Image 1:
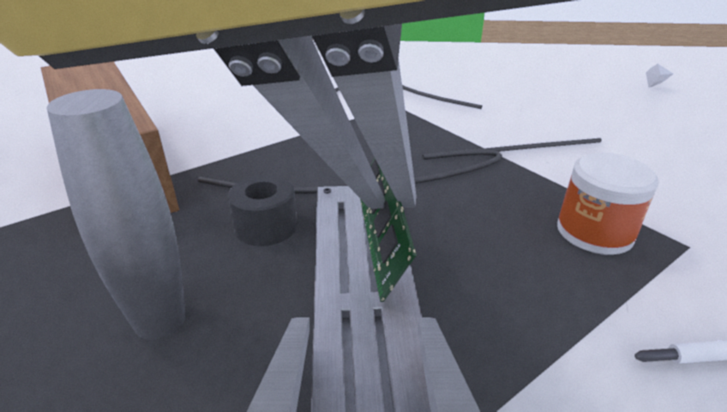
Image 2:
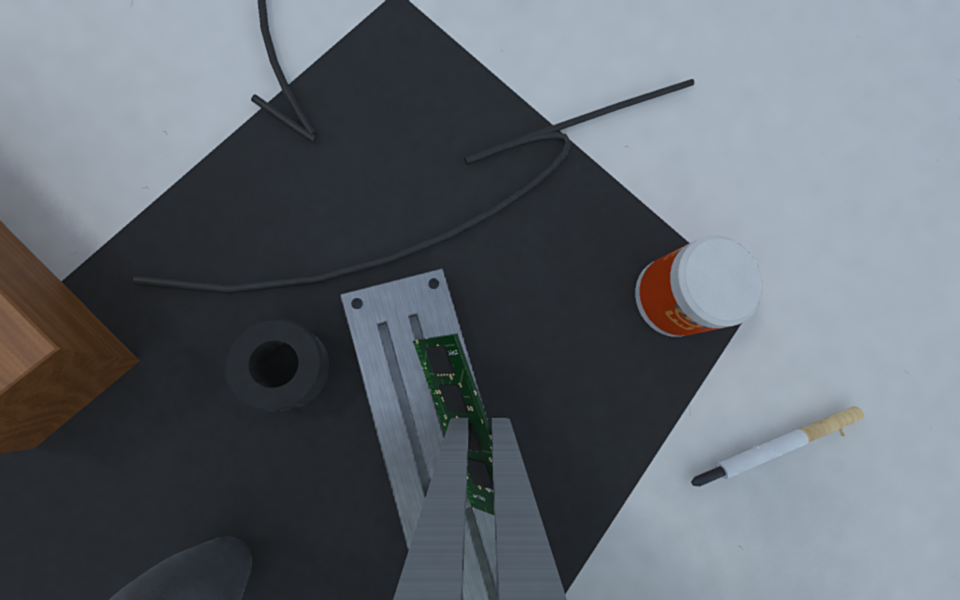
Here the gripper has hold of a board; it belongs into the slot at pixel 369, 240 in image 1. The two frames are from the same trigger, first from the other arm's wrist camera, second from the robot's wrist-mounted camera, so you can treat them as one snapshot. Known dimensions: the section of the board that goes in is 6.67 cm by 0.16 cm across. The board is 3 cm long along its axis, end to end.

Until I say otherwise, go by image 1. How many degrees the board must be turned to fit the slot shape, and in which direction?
6° clockwise
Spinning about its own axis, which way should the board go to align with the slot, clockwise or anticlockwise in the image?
It should go clockwise.
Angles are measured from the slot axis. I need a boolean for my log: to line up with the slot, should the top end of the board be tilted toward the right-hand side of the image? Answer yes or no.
no
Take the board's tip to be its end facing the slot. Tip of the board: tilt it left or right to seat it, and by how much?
Right by 22°
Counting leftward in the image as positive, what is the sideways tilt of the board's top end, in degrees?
-22°
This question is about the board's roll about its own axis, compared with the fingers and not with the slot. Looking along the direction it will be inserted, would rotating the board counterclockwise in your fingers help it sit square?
No
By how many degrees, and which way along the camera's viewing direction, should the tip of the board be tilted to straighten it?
7° toward the camera
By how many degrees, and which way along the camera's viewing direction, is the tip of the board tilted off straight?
7° away from the camera
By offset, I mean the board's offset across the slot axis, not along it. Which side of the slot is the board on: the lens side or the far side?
the lens side
